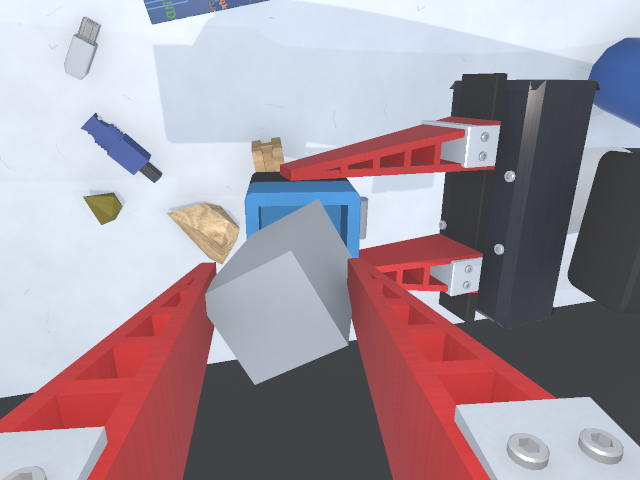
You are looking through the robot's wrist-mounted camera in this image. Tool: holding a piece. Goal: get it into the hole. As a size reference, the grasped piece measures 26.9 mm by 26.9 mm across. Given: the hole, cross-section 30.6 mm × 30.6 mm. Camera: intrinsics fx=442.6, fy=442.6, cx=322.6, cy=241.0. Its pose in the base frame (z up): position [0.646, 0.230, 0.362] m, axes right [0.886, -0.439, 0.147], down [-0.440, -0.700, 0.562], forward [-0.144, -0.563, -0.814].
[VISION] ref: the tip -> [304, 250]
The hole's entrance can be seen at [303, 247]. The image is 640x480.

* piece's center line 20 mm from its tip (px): [293, 273]
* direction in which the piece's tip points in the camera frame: [0.12, -0.32, 0.94]
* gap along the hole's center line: 4 mm
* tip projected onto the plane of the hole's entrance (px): [303, 246]
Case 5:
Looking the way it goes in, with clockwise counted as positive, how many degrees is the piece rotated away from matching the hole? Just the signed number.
-30
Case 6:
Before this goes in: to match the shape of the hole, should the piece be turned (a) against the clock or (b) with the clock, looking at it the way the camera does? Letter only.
b
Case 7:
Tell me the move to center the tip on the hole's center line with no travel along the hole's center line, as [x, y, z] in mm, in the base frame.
[-0.2, -0.5, 0.1]
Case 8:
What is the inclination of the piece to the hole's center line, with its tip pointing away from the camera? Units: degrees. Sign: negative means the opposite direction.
2
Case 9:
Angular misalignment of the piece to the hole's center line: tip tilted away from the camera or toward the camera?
away
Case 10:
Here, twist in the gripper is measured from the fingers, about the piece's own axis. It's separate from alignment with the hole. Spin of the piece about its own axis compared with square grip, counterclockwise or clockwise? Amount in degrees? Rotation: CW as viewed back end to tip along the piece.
30° counterclockwise
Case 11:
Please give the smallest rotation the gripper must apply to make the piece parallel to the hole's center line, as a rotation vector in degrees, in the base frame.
[6, 10, -3]
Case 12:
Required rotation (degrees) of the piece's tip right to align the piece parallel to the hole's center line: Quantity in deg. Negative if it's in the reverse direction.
-12
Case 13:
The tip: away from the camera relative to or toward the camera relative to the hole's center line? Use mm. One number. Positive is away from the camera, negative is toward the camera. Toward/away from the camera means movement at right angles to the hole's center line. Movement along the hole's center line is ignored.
-1
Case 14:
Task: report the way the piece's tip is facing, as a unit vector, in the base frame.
[0.11, -0.35, -0.93]
